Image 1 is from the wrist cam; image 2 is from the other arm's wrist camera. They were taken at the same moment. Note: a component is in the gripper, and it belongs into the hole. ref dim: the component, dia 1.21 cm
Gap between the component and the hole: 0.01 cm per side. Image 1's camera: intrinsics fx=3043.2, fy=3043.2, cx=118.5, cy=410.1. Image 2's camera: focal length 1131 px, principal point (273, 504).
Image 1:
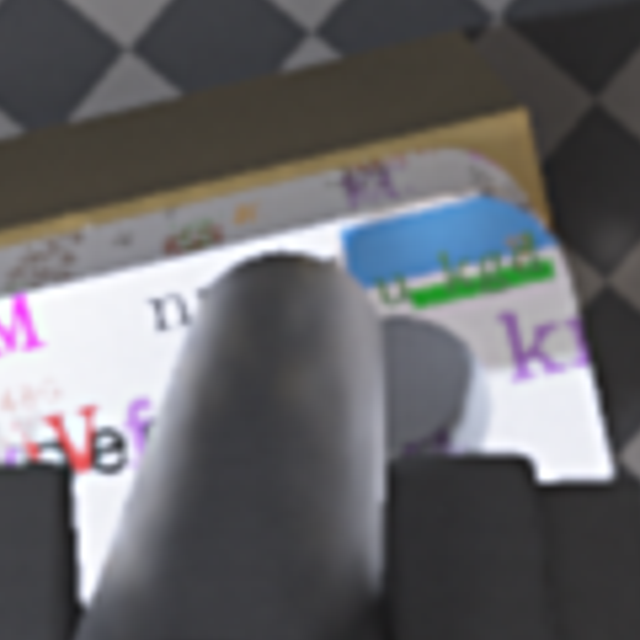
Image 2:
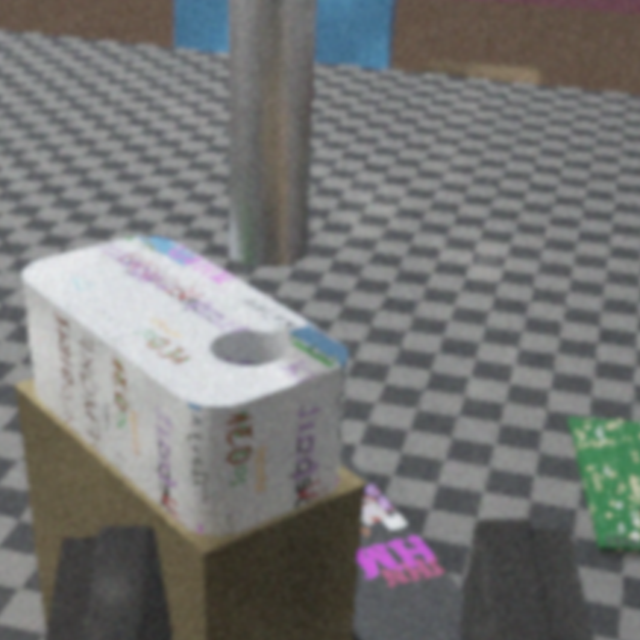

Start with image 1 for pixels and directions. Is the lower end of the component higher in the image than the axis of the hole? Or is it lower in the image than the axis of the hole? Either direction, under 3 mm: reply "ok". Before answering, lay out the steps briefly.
Tip at (284, 347), hole at (397, 408)
Gap along the axis ≈ 11.4 mm
Pushed straight in, it lands at (280, 312)
Its miss has a component of 95.3 px toward the top of the picture
Scale that way ≈ 15.12 px/mm
Offset = 95.3 / 15.12 = 6.3 mm
So: higher
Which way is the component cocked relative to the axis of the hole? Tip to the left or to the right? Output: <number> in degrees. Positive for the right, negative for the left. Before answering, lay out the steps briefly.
Tip at (284, 347)
50 mm back along its center line: (249, 551)
If it were straight, that would be at (309, 566)
The difference has a component of 60.3 px to the left
At about 22.29 px/mm, that's 60.3 / 22.29 = 2.7 mm
Its rear end leans asin(2.7 / 50) = 3° that way, so its tip points to the right
So: 3
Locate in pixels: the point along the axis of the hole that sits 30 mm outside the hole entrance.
(428, 525)
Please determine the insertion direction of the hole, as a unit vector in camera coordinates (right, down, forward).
[0.03, -0.22, 0.98]
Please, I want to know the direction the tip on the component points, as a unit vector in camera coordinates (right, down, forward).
[0.08, -0.20, 0.98]
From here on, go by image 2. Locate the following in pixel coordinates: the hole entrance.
(249, 347)
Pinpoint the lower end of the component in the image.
(269, 252)
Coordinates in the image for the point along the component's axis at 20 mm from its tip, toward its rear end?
(270, 119)
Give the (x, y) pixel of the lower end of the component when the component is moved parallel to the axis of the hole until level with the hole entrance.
(267, 320)
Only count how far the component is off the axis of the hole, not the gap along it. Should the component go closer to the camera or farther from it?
Closer
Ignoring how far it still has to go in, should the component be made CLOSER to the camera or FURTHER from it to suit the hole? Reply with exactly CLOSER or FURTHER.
CLOSER
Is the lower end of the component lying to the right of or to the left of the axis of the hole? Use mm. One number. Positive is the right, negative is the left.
2.8
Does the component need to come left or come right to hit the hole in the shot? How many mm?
Left, 2.8 mm
